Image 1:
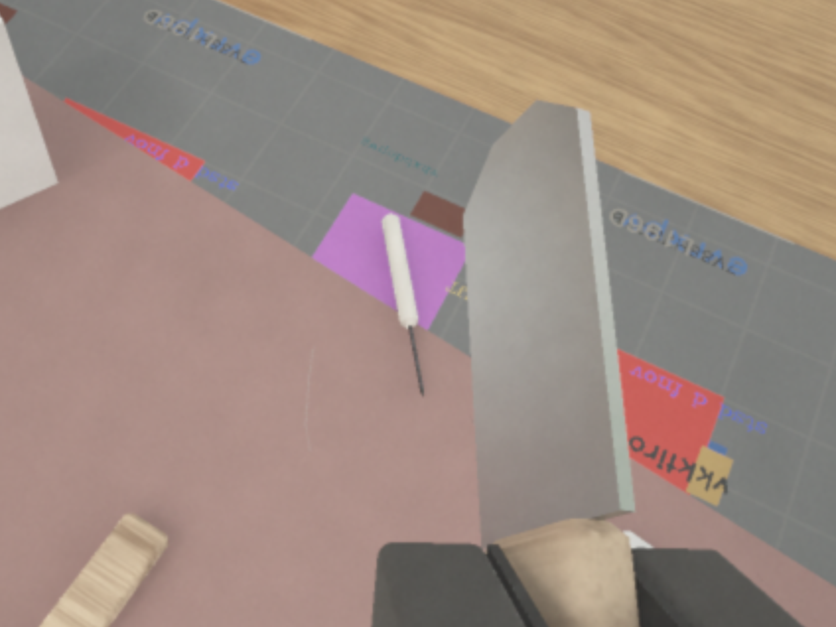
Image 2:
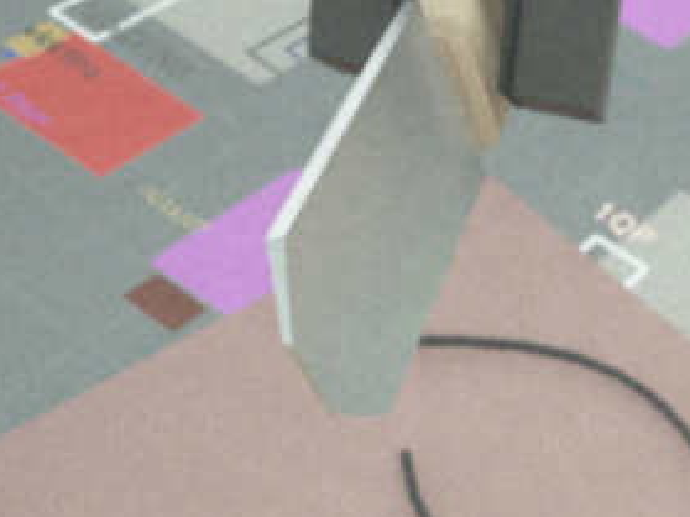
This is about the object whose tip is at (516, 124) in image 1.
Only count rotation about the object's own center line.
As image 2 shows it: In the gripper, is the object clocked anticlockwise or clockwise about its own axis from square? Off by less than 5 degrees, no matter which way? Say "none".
anticlockwise
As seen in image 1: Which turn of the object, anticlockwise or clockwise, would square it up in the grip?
anticlockwise
